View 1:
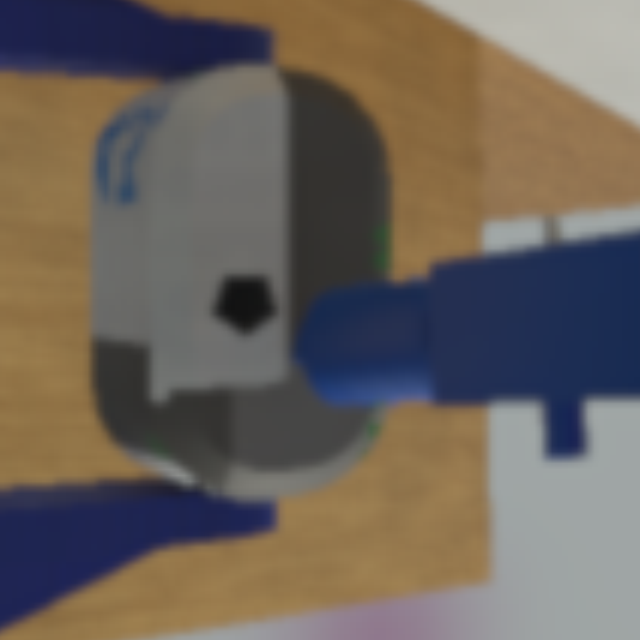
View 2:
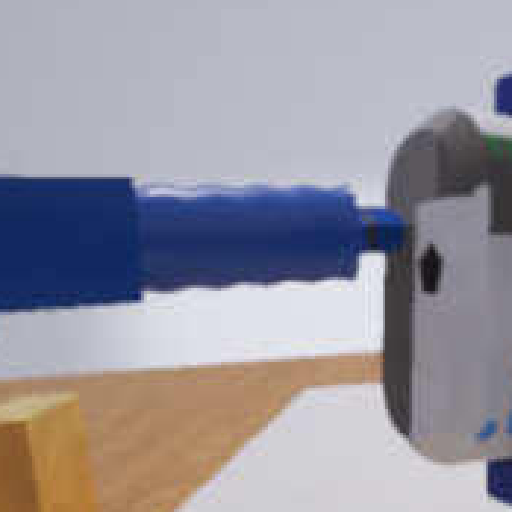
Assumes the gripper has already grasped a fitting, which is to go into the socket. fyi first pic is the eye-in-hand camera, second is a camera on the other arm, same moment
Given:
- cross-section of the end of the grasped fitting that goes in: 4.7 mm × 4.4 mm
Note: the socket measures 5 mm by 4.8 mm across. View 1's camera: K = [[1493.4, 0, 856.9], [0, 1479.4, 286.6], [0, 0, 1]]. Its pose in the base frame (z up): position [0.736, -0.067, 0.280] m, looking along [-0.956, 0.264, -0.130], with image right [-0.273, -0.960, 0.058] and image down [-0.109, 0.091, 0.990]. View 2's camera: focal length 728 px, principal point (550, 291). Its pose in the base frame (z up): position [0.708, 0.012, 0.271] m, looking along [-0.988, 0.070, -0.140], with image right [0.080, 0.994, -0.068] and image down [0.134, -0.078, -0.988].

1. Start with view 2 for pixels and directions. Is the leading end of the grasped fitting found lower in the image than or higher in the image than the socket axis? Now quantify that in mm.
3.4 mm higher

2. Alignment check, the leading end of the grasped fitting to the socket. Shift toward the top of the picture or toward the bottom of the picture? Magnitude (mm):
3.4 mm down

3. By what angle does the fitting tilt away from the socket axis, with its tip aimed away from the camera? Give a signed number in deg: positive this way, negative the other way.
-4

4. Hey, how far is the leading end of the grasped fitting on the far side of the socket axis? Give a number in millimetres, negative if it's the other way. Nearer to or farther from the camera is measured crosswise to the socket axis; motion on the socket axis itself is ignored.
4.7

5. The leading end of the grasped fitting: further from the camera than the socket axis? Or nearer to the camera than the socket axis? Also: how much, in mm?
4.7 mm further

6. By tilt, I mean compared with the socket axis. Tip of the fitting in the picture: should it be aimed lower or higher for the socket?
lower

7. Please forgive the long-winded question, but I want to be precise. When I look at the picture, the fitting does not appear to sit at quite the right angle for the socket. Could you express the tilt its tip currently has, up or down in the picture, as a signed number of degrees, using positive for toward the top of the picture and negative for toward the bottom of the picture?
+6°
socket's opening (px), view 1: (245, 303)
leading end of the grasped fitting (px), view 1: (310, 348)
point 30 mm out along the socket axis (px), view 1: (426, 317)
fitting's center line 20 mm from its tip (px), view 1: (450, 335)
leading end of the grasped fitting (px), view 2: (399, 232)
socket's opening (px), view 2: (430, 270)
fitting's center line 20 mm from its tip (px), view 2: (162, 239)
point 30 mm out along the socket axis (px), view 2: (20, 254)
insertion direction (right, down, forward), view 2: [0.80, 0.02, 0.60]
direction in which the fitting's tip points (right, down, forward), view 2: [0.84, -0.07, 0.53]
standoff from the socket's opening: 0.9 mm
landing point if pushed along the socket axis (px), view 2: (408, 232)
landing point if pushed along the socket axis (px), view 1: (306, 348)

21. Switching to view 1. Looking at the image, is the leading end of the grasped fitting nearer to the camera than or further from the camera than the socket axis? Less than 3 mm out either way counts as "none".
further

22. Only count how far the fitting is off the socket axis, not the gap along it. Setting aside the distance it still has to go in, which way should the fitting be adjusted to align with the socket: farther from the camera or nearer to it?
Nearer

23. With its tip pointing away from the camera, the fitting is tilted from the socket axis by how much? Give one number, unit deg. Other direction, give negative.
-4

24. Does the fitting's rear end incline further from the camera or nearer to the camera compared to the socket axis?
further
